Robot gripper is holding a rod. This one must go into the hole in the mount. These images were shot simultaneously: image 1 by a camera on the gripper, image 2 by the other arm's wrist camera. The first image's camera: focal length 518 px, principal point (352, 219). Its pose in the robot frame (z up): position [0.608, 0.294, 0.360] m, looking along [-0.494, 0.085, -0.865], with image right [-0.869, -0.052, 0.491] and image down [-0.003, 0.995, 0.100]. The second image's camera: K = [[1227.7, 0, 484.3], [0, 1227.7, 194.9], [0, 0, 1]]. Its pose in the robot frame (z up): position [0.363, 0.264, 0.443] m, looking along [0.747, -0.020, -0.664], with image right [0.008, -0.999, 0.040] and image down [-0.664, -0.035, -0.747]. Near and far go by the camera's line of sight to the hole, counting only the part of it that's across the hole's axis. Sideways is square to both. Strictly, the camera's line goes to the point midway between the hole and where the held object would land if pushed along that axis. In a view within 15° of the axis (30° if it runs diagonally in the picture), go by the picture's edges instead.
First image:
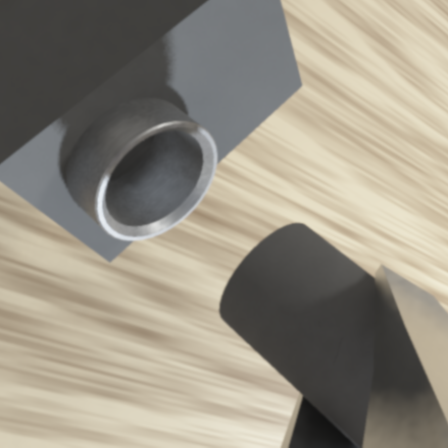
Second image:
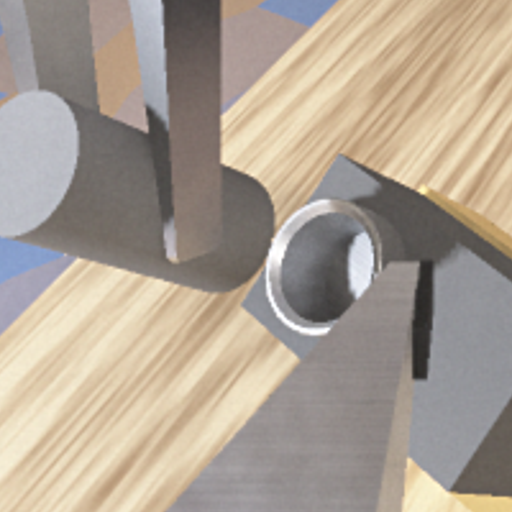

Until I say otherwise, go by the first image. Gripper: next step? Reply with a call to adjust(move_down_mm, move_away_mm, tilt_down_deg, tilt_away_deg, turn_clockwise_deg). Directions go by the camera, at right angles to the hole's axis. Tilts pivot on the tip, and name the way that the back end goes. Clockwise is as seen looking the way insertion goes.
adjust(0.0, 0.0, 0, 0, 0)
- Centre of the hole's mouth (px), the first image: (162, 184)
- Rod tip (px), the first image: (268, 273)
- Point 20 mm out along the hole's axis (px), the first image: (214, 228)
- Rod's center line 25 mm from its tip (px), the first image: (350, 344)
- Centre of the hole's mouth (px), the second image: (321, 265)
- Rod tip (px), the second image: (224, 232)
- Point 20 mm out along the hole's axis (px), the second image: (273, 249)
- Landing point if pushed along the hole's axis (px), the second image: (321, 265)
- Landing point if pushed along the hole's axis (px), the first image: (162, 184)
